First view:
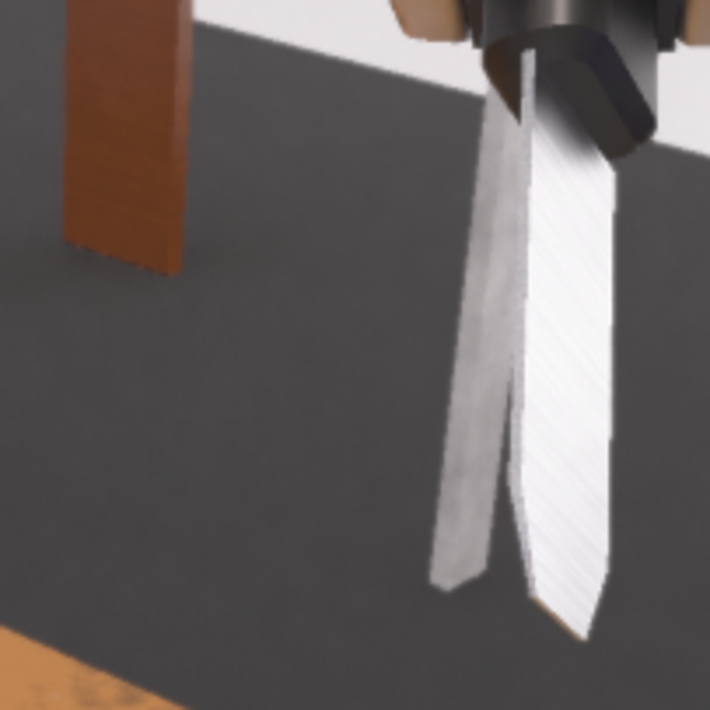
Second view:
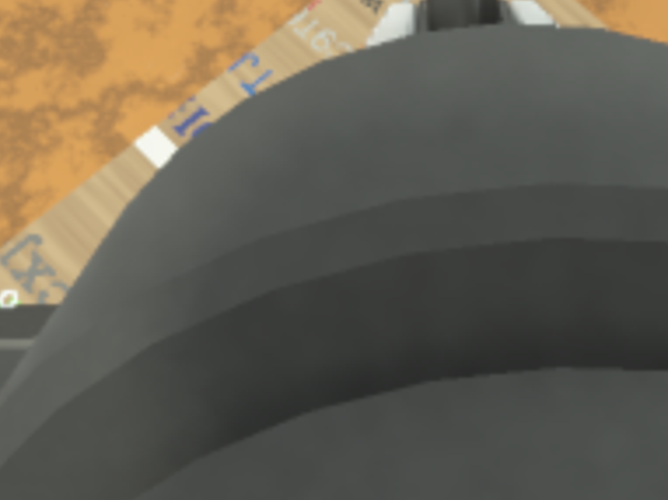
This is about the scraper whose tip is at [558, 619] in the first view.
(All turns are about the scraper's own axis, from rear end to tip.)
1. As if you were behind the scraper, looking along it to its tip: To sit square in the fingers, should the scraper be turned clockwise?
no
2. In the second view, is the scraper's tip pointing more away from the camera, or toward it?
away
